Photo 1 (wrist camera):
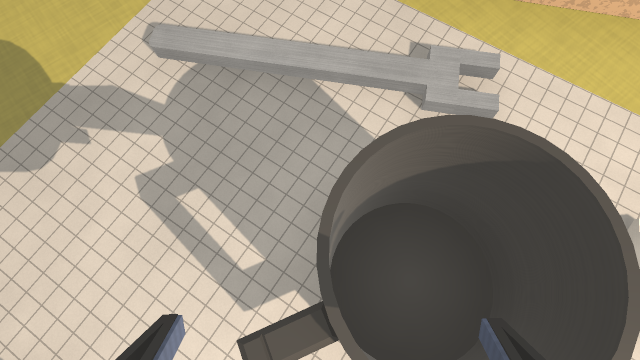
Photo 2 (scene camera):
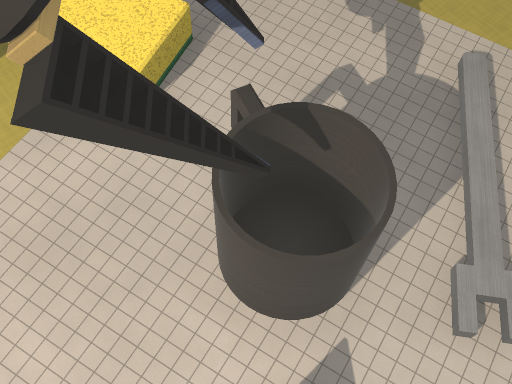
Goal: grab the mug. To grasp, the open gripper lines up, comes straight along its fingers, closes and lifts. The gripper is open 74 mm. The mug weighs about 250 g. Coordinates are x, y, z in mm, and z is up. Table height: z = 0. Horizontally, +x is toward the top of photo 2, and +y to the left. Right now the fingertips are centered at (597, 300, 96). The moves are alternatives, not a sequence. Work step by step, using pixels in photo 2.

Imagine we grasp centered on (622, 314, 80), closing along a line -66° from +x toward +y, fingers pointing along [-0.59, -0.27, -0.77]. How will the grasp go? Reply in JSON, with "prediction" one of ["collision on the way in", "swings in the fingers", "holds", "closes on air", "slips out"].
Open fingertips: (171, 104) and (296, 62)
Their height above the table: 80 mm
Way in: clear.
Between the pads: nothing. They close 3 mm short of it.
Answer: {"prediction": "closes on air"}

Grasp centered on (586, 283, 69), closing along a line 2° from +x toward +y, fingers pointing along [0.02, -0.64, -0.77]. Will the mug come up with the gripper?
Open fingertips: (288, 95) and (297, 212)
Their height above the table: 69 mm
Way in: clear.
The fingers overlap it by 32 mm from their tips.
Width at the pads: 12 mm
Once gripped, the pads press on it about 10° from head-on.
Weight: about 250 g
Center of mass: (289, 215)
The pads can hold that.
Answer: Yes
